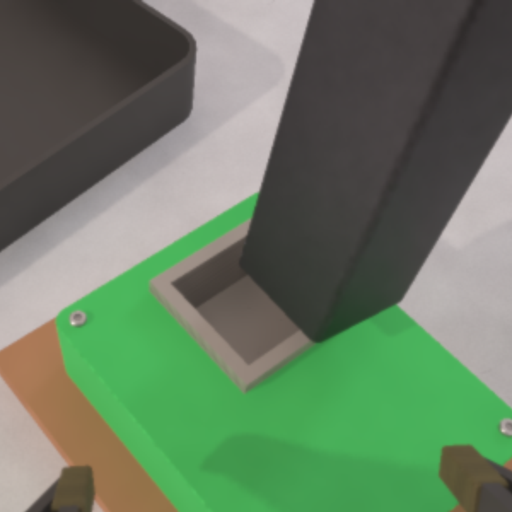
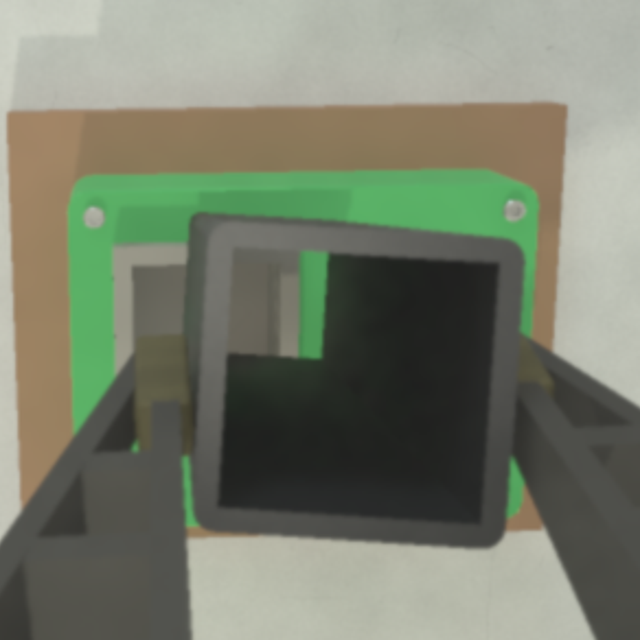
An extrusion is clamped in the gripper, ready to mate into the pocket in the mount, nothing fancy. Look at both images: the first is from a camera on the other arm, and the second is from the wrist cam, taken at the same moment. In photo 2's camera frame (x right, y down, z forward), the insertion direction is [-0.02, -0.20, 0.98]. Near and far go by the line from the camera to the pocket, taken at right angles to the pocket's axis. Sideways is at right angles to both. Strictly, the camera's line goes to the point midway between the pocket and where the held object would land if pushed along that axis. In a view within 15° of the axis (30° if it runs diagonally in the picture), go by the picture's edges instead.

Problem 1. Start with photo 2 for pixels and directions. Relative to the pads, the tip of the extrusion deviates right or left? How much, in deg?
0 degrees
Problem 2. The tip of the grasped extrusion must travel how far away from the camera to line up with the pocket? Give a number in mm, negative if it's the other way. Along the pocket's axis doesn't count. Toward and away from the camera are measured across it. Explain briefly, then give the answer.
Photo 2: tip at x=261, y=291, pocket at x=206, y=336
Photo 1: tip at x=320, y=280, pocket at x=254, y=292
Let g be the gap along the axis, d the offset away from photo 2's camera, and s the offset to the right in photo 2
s ≈ 13.5 mm
In photo 2 it looks -5.6 mm out along the axis: 0.28 g + 0.95 d - 0.1 s = -5.6
In photo 1 it looks 6.2 mm out along the axis: 0.6 g - 0.77 d - 0.23 s = 6.2
Solving: g = 7.1 mm, d = -6.6 mm
=> +6.6
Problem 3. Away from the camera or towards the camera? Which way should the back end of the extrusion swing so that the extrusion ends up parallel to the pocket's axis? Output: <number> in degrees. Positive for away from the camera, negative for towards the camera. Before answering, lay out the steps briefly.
If it were straight, the extrusion would be seen about 15° from end-on
It's seen about 6° from end-on
Its back end leans 15 - 6 = 9° towards the camera, so its tip points away from the camera
=> +9
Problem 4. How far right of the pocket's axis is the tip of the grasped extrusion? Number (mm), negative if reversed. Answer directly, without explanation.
+13.5
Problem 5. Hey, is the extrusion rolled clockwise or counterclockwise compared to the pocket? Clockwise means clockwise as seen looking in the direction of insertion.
clockwise
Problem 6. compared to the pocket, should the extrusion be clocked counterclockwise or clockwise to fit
counterclockwise
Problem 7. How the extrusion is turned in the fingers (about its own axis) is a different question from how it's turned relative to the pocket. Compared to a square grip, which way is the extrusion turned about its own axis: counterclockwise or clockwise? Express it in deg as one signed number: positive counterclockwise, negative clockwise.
-7
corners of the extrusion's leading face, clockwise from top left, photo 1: x=235, y=261, x=325, y=223, x=406, y=299, x=315, y=345
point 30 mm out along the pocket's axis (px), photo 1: x=274, y=208
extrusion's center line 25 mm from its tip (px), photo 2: x=272, y=302
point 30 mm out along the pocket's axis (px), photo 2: x=219, y=381
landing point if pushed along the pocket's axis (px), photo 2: x=256, y=283
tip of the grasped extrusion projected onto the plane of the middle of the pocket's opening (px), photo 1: x=314, y=297
